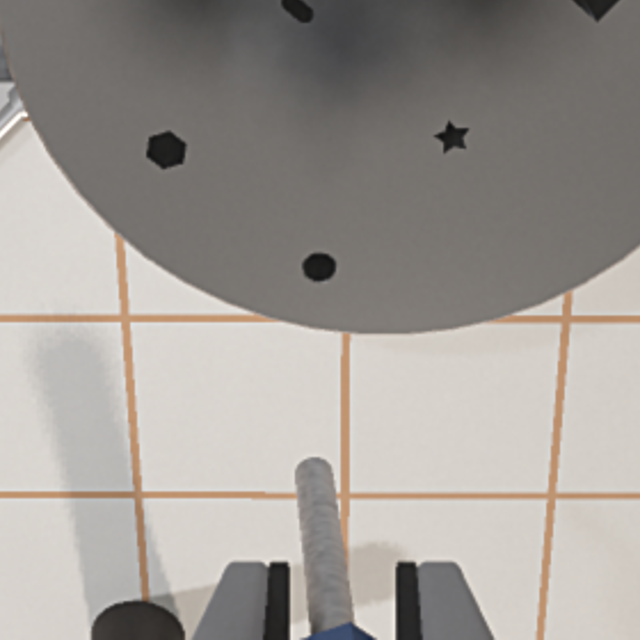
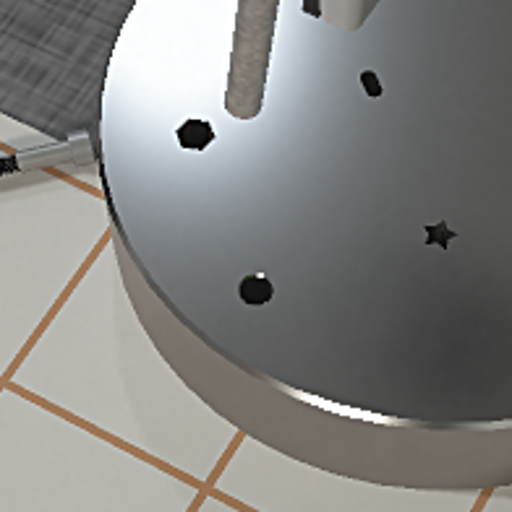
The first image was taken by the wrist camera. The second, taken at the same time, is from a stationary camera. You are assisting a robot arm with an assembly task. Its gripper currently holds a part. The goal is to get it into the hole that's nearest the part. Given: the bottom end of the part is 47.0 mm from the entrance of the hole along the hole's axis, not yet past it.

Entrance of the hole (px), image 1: (319, 268)
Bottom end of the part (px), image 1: (313, 473)
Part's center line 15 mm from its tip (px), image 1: (323, 551)
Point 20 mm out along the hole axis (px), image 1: (317, 340)
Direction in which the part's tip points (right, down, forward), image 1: [-0.09, -0.30, 0.95]
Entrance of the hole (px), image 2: (255, 289)
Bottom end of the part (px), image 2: (242, 103)
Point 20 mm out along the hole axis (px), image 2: (253, 216)
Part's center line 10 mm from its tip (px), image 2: (251, 48)
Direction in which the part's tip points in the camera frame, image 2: [-0.10, 0.40, 0.91]
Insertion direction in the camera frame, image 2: [0.02, 0.38, 0.93]
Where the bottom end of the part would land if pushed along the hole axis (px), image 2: (251, 297)
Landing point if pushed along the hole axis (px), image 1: (320, 276)

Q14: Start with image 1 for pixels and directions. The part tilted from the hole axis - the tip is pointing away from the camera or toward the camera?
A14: Away

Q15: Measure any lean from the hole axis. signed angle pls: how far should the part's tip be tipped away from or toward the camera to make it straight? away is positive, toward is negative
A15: -5.1°

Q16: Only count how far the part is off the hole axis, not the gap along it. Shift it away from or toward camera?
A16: Toward

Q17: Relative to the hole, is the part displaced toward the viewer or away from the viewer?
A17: Away from the viewer

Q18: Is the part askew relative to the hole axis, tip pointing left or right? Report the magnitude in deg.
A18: Left, 5.2°

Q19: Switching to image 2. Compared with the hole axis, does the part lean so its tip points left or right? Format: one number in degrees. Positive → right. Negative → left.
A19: -7.2

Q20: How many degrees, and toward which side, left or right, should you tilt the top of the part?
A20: 7.2 degrees, left
